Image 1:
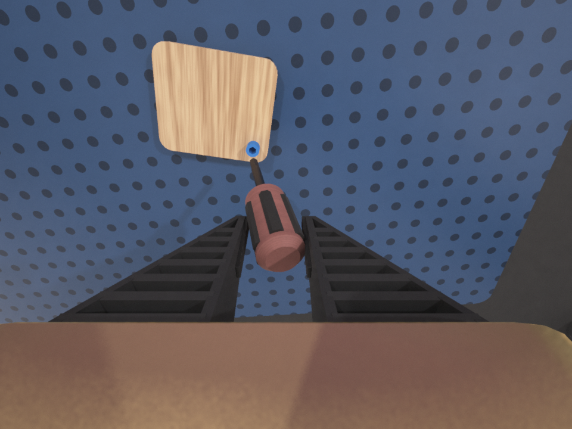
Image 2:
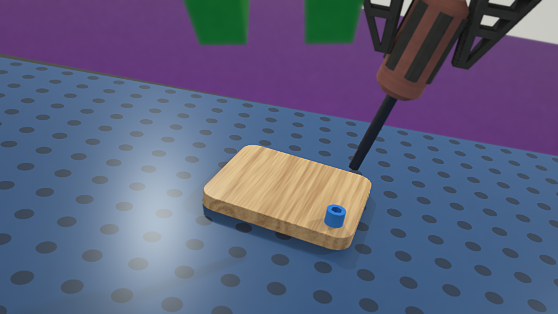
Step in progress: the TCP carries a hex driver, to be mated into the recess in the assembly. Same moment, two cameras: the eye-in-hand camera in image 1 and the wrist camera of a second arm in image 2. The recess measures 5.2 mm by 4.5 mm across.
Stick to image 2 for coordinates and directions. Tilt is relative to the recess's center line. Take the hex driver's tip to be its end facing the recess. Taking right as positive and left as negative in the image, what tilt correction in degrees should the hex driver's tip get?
13°

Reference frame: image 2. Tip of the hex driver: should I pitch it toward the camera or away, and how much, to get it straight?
Toward, 4°

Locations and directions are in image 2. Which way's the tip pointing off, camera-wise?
Away from the camera.

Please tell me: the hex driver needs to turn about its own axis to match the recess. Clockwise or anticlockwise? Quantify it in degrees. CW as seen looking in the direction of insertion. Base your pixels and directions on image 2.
Unclear from this view: somewhere between 26° clockwise and 7° anticlockwise. A closer look or another angle would help.

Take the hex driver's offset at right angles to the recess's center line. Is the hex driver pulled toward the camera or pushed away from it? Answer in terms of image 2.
pushed
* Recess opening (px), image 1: (252, 150)
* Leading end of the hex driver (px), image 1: (253, 161)
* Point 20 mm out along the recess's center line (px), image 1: (249, 162)
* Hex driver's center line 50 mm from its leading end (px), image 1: (268, 210)
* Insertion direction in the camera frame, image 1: [0.00, -0.54, 0.84]
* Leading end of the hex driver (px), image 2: (352, 167)
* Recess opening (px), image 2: (336, 209)
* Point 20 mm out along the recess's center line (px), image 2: (346, 171)
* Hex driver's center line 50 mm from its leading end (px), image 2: (407, 68)
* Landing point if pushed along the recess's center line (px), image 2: (342, 209)
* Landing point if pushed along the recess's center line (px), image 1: (256, 149)
